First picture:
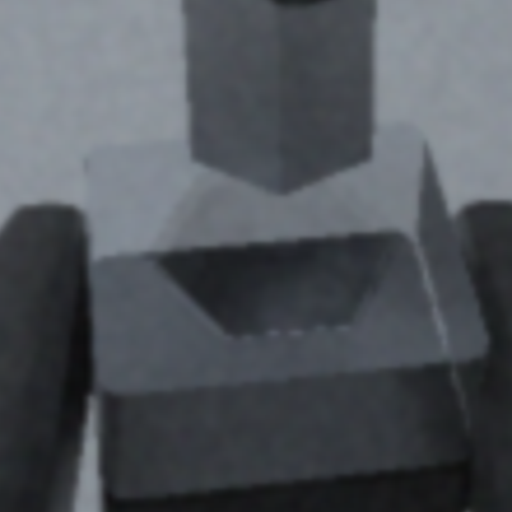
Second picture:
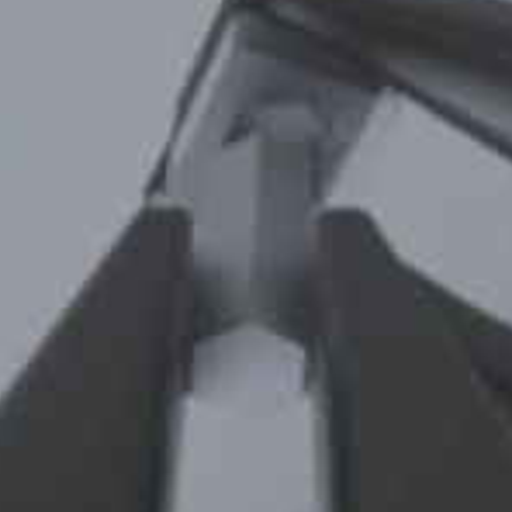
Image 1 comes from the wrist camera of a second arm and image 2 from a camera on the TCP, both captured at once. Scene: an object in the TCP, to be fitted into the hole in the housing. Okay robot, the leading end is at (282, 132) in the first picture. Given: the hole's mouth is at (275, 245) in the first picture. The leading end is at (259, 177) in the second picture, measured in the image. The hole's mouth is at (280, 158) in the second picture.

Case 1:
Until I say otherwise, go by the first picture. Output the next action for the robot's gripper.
Tilt the object's back end 2 degrees right, pivoting on its leading end. Twist it 21 degrees clockwise, as seen from its back end. Shift the object 2.9 mm to the near side. Then push it straight in.
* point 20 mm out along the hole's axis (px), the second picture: (281, 265)
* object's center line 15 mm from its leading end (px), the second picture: (254, 266)
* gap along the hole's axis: 6.7 mm
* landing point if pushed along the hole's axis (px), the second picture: (259, 145)
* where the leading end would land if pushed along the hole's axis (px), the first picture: (279, 211)
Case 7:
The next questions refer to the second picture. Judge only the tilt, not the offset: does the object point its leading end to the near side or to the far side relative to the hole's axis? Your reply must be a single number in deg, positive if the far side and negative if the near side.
-2
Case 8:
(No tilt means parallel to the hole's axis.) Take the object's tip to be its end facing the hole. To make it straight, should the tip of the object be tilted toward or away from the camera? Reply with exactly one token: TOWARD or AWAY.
AWAY
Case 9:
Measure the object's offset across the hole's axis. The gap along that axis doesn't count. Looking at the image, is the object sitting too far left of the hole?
Yes
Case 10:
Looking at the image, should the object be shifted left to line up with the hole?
No
